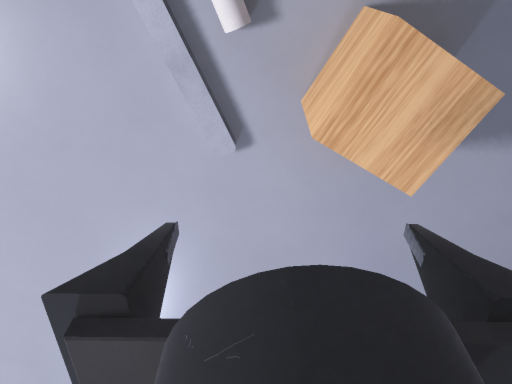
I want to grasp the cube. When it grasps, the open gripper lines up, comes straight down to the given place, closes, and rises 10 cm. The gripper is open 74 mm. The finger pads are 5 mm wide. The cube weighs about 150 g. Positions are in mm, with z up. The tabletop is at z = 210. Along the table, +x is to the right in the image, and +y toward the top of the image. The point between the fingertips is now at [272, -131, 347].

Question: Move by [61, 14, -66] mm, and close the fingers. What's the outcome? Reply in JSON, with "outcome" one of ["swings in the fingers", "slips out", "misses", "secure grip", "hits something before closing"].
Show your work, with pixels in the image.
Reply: Open fingertips: [335, 121] and [498, 122]
Their height above the table: 72 mm
Way in: clear.
Between the pads: nothing. They close 8 mm short of it.
Answer: {"outcome": "misses"}
